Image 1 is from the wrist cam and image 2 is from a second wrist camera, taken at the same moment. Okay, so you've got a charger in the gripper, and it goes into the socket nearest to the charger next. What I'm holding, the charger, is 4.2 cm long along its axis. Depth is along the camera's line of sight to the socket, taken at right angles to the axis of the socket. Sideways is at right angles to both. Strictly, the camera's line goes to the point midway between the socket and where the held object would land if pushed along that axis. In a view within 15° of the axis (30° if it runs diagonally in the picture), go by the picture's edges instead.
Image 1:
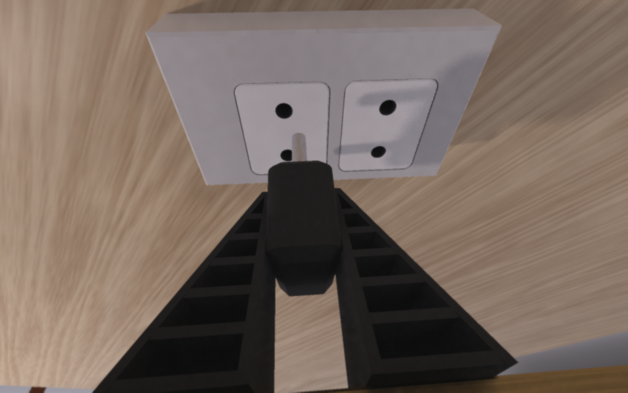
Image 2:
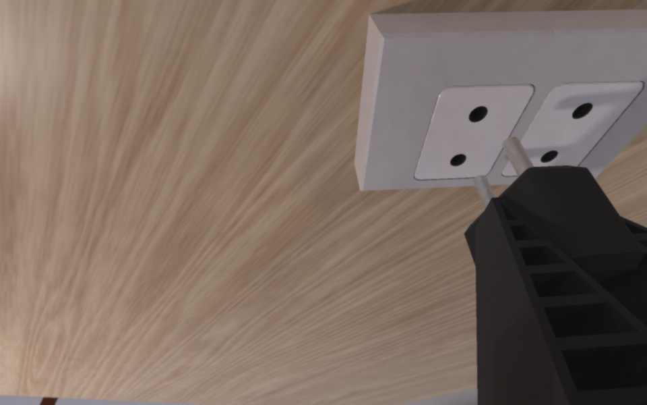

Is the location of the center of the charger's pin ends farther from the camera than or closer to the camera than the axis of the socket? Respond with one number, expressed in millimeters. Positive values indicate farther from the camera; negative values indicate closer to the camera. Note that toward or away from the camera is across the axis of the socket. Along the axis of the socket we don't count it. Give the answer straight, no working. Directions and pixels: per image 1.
1.0

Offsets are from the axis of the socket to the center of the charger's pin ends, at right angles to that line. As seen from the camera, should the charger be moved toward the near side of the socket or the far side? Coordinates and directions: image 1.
near

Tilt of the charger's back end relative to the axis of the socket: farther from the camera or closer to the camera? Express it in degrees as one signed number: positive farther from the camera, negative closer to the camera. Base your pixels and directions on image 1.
12.1

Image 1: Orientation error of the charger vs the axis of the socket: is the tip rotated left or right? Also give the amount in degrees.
1.1 degrees left

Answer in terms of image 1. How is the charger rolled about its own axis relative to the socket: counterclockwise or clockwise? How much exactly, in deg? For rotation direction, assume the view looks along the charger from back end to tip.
0.0 degrees
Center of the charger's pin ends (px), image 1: x=299, y=156
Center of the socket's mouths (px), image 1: x=286, y=134
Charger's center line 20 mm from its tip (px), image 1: x=302, y=207
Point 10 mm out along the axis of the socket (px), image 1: x=285, y=151
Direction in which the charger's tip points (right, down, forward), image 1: [-0.07, -0.86, 0.51]
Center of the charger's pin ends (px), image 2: x=492, y=160
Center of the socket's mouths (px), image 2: x=467, y=138
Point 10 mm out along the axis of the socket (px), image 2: x=479, y=156
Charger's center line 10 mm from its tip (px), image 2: x=504, y=186
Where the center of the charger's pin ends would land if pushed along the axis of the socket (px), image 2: x=478, y=141
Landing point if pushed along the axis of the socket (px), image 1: x=298, y=137
